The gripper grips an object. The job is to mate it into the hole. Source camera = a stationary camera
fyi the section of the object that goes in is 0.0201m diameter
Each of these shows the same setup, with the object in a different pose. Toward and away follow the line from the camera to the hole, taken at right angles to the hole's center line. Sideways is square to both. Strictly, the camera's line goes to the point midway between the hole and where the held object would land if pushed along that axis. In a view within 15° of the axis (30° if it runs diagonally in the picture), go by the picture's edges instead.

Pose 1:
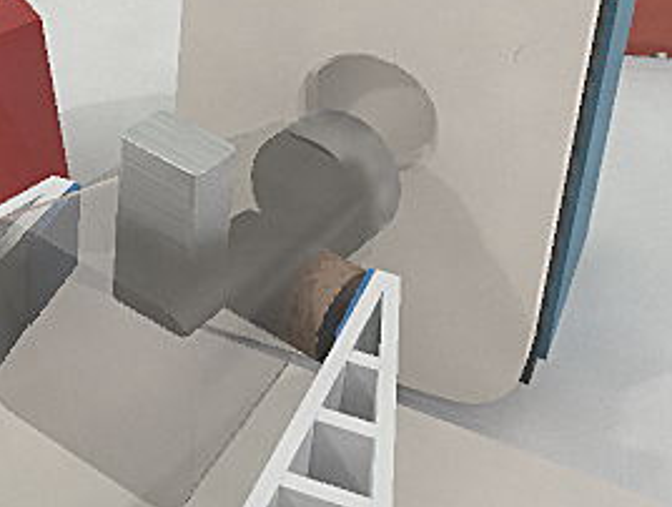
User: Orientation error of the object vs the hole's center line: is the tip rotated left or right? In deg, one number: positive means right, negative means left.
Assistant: +17
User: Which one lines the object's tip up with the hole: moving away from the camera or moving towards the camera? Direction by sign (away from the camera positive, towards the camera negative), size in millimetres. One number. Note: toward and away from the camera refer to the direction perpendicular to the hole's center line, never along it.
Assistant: -3

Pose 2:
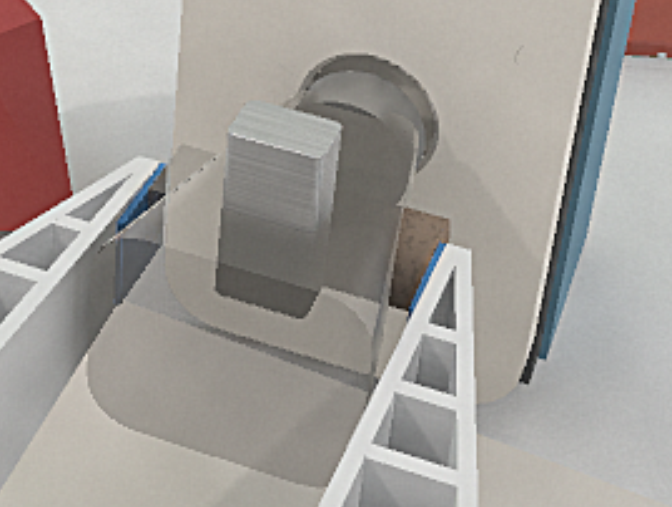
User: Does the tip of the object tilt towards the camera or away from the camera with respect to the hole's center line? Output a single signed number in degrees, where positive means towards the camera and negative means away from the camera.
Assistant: 0
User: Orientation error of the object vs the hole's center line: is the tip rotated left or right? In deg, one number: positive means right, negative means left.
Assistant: 0
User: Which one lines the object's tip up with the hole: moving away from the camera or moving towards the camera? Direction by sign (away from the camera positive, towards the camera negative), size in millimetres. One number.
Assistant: 0

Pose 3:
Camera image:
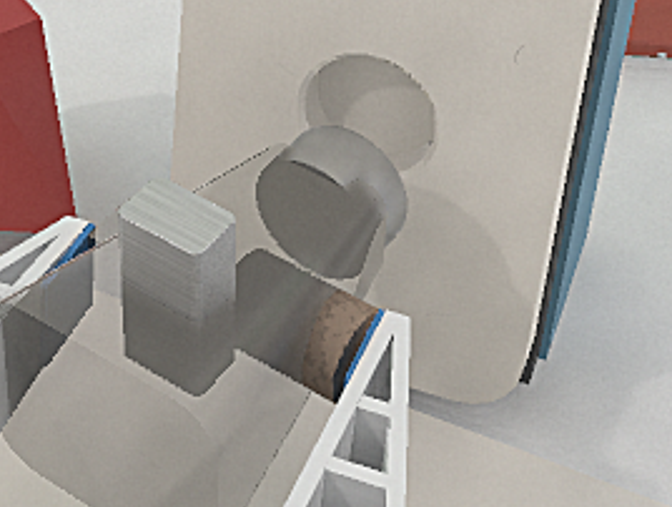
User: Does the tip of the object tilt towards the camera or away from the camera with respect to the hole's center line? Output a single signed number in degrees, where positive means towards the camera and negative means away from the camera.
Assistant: +12
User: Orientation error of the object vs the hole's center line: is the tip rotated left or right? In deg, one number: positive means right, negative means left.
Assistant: +12
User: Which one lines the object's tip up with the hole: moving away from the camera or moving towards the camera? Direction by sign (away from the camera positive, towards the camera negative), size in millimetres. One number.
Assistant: -2

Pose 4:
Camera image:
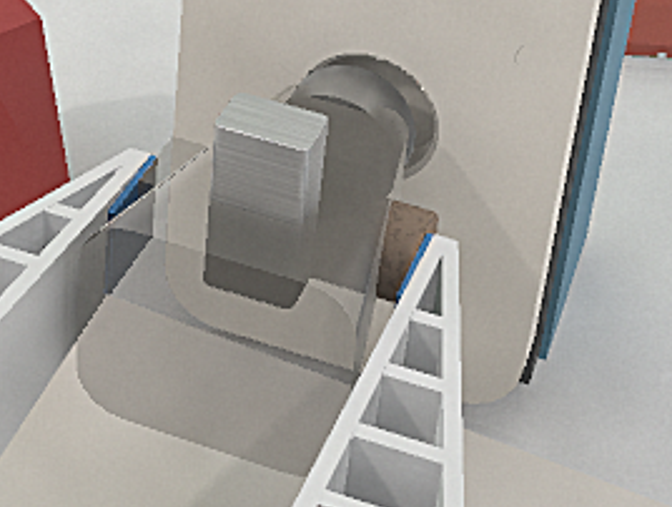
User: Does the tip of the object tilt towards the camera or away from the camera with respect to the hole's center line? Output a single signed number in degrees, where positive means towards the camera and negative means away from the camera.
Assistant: 0
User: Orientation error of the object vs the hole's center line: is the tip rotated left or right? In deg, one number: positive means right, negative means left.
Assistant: 0
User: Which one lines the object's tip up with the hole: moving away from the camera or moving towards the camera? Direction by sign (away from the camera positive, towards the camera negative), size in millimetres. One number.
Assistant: -1

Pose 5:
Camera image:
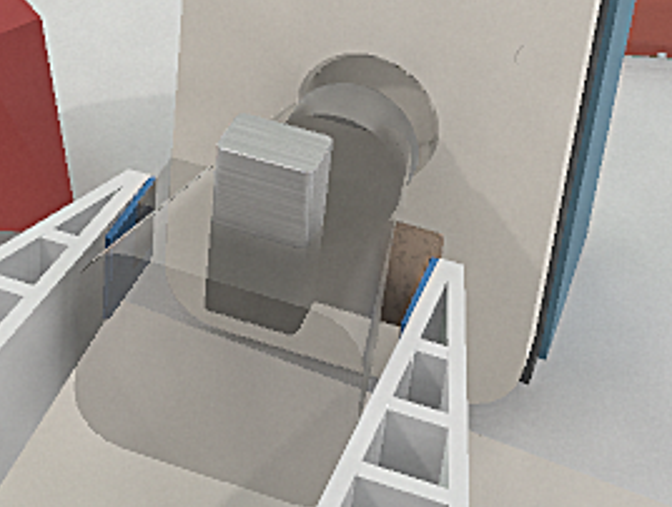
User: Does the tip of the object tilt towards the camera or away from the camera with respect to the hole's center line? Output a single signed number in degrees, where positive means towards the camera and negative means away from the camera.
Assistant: 0
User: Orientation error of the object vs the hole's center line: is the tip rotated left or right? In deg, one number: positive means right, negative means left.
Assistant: 0
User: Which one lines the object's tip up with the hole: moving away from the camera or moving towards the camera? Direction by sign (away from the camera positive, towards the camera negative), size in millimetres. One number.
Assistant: 0

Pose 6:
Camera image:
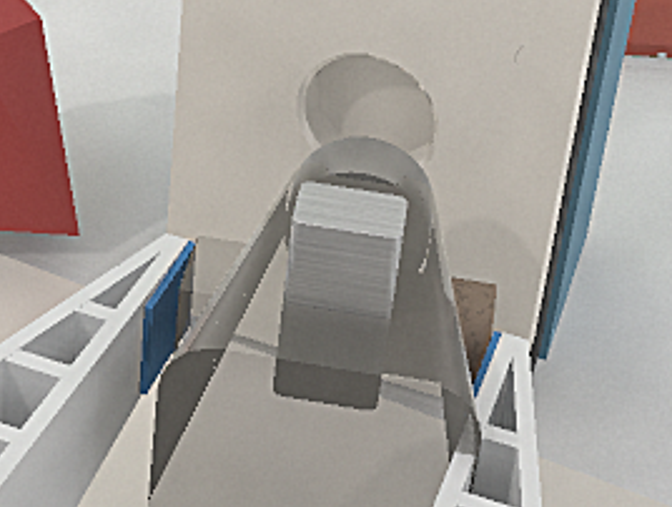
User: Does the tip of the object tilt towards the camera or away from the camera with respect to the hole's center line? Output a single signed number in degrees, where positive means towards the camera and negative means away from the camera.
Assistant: -6
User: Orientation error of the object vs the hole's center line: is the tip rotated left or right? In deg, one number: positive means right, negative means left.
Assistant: -10

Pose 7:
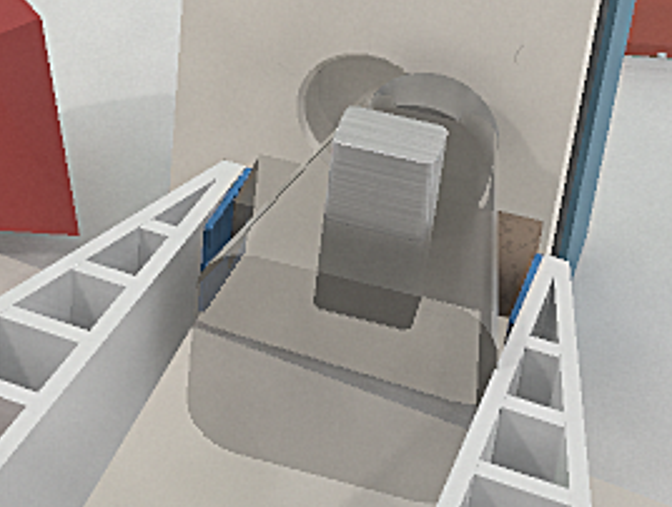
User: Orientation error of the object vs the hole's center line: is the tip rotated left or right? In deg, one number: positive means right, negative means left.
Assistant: -4
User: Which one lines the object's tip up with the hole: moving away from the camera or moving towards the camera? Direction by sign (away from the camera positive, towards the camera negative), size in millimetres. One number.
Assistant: +7
